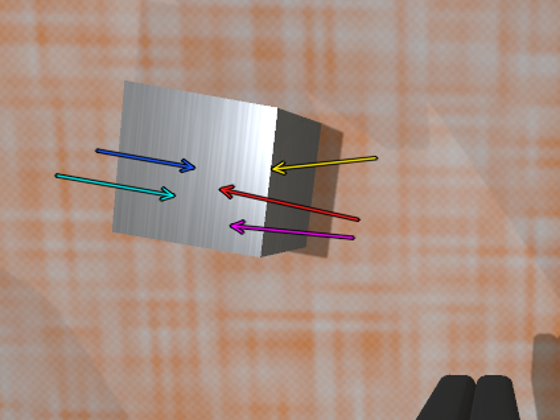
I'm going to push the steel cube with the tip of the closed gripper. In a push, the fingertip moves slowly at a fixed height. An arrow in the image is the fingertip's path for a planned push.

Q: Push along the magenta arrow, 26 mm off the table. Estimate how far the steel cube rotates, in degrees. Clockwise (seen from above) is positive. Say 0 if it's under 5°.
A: 28
